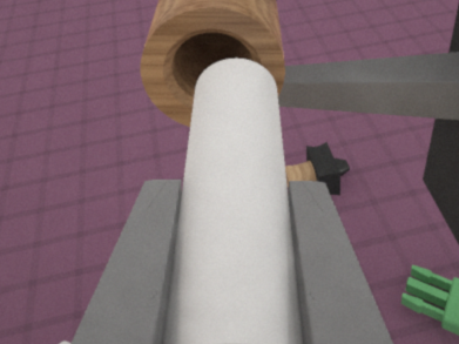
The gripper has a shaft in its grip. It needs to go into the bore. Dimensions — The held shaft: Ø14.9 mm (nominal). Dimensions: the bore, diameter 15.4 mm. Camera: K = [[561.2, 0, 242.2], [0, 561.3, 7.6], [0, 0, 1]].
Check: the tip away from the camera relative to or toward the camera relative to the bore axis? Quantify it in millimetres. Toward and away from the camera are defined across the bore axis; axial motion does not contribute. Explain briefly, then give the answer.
Tip at (236, 87), bore at (212, 72)
Gap along the axis ≈ 1.5 mm
Pushed straight in, it lands at (236, 82)
Its miss has a component of 9.1 px away from the camera
Scale that way ≈ 4.54 px/mm
Offset = 9.1 / 4.54 = 2.0 mm
So: away, 2.0 mm

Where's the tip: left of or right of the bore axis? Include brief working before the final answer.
Tip at (236, 87), bore at (212, 72)
Gap along the axis ≈ 1.5 mm
Pushed straight in, it lands at (236, 82)
Its miss has a component of 23.9 px right
Scale that way ≈ 5.39 px/mm
Offset = 23.9 / 5.39 = 4.4 mm
So: right

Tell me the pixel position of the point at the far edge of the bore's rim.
(211, 106)

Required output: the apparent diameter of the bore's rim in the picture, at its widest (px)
83 px

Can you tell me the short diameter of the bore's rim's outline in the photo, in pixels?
70 px

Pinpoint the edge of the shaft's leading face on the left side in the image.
(206, 86)

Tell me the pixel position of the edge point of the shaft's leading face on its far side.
(234, 111)

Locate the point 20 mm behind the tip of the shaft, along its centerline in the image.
(235, 161)

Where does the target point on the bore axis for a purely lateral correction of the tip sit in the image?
(212, 77)

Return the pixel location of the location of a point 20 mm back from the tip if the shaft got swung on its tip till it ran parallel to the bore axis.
(235, 161)
